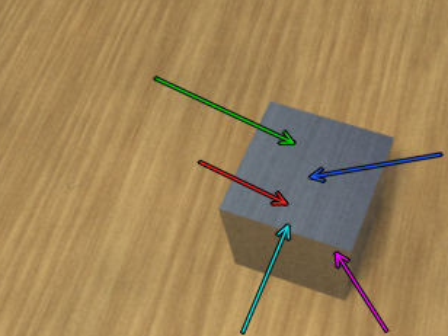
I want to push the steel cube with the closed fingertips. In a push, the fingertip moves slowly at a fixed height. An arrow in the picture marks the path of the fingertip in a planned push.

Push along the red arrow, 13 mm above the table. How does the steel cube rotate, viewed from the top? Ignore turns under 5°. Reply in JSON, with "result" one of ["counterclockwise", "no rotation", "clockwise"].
{"result": "no rotation"}
